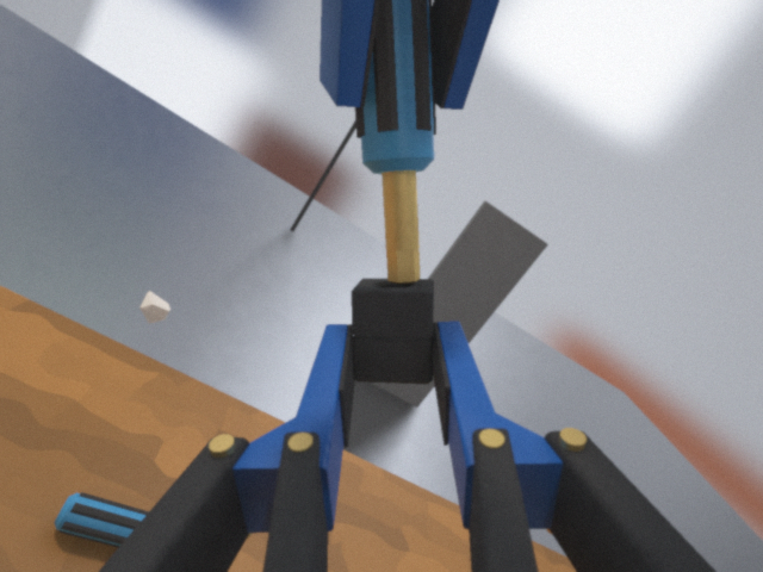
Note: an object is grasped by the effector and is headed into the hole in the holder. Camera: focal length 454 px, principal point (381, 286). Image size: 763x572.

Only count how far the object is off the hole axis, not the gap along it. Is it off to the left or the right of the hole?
right
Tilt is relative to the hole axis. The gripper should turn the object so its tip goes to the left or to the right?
So the tip goes to the left.
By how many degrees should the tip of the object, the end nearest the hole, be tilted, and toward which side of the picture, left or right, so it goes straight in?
3° to the left
